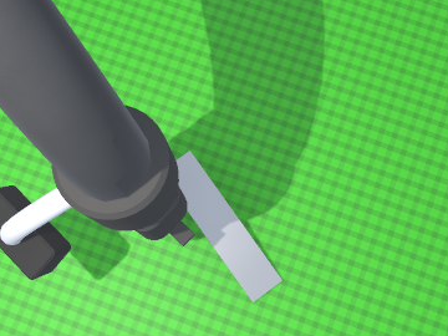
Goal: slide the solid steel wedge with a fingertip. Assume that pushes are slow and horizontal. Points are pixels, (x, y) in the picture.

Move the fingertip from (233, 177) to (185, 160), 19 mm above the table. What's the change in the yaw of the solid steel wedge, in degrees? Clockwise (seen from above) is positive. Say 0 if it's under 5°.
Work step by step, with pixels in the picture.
In the picture, it goes mostly left.
The center of mass is at (209, 210).
The push's line passes above the center of mass.
Pushing left, above the center of mass, turns it counterclockwise.
Answer: -13
